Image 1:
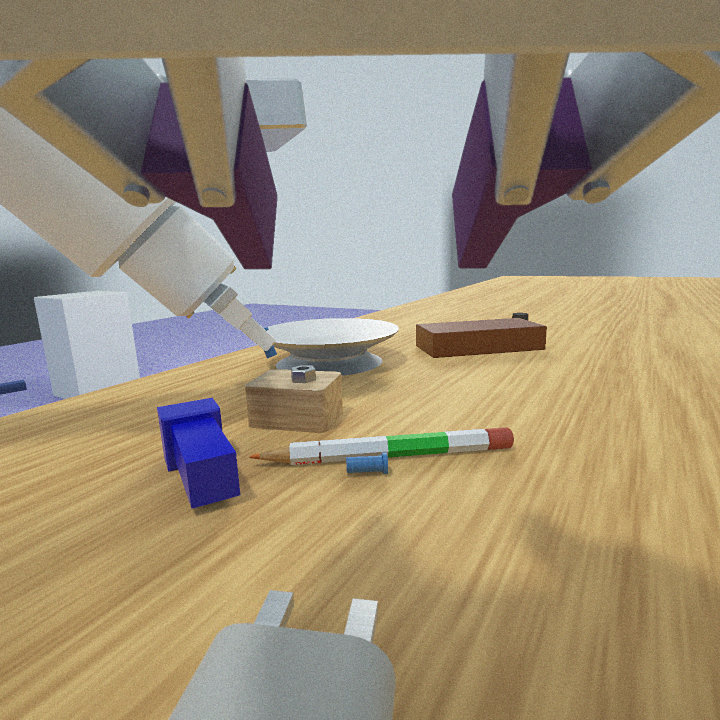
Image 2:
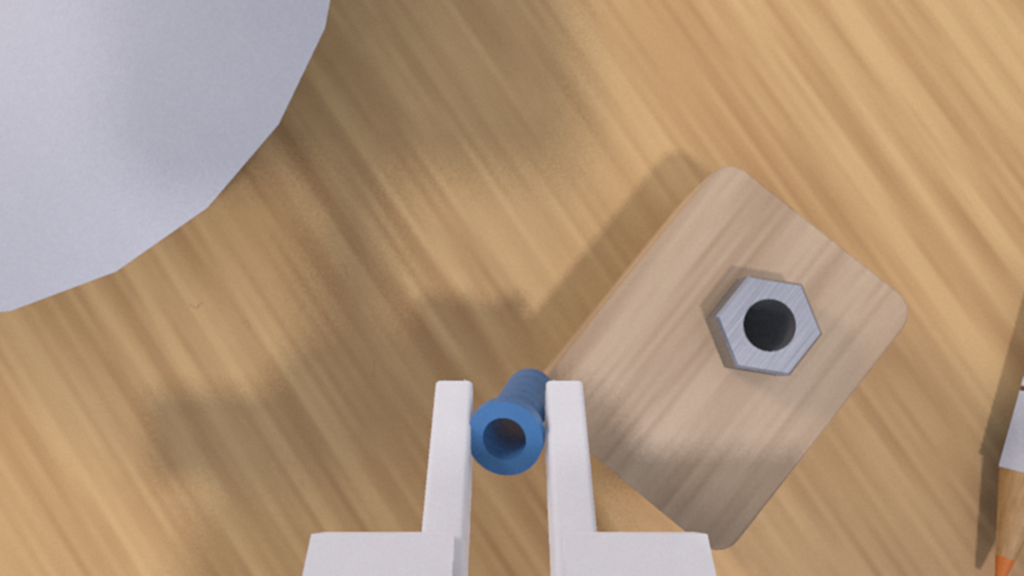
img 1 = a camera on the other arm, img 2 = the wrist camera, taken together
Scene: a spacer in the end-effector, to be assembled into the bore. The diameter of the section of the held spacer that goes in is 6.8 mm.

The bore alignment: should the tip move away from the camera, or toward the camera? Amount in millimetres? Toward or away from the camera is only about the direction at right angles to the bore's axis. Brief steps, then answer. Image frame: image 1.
Image 1: tip at (272, 356), bore at (302, 368)
Image 2: tip at (530, 392), bore at (769, 325)
Let g be the gap along the axis, d the offset away from image 1's camera, and s the offset to the right in image 1
s ≈ -17.7 mm
In image 1 it looks 8.8 mm out along the axis: 0.97 g + 0.25 d + 0.01 s = 8.8
In image 2 it looks -32.9 mm out along the axis: 0.29 g - 0.88 d + 0.39 s = -32.9
Solving: g = 1.5 mm, d = 30.0 mm
Final answer: Toward, 30.0 mm
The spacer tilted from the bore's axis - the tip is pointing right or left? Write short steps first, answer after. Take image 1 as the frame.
Tip at (272, 356)
10 mm back along its center line: (265, 341)
If it were straight, that would be at (270, 340)
The difference has a component of 5.2 px left
At about 1.63 px/mm, that's 5.2 / 1.63 = 3.2 mm
Its back end leans asin(3.2 / 10) = 19° that way, so its tip points right
Final answer: Right
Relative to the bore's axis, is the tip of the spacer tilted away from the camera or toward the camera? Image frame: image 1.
Toward
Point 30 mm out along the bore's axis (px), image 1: (299, 316)
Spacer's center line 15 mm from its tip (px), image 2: (509, 430)
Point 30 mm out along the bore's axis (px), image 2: (853, 312)
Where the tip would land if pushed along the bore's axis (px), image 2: (530, 391)
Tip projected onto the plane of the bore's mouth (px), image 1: (272, 358)
